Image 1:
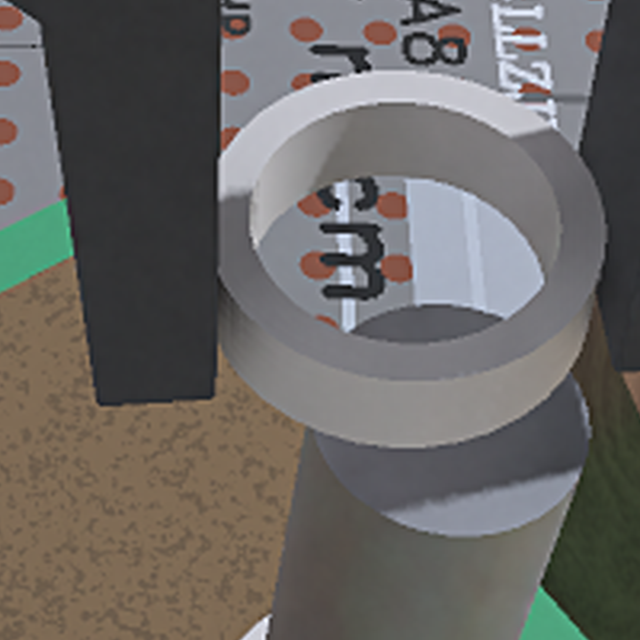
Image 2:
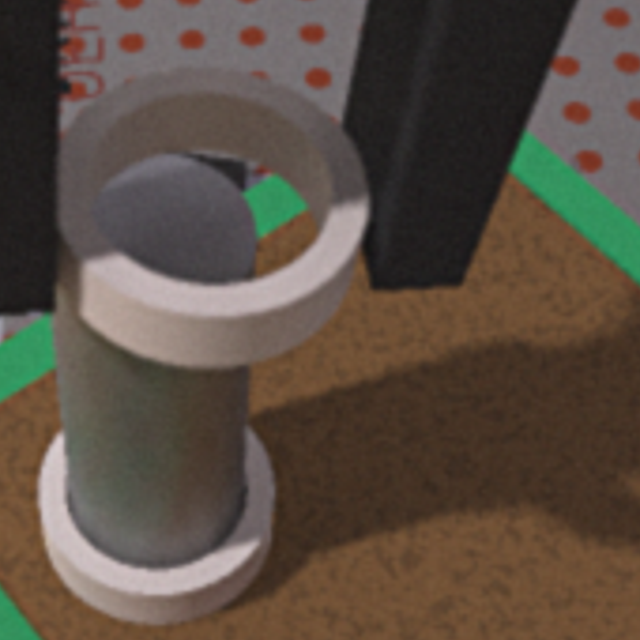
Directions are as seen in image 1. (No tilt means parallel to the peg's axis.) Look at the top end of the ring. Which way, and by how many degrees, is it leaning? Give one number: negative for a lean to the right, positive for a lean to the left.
+4°
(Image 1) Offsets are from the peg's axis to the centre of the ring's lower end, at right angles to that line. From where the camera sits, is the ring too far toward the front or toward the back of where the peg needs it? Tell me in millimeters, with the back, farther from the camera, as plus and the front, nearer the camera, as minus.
+5.0 mm
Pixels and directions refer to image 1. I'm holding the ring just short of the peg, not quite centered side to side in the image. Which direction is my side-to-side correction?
Rightward.
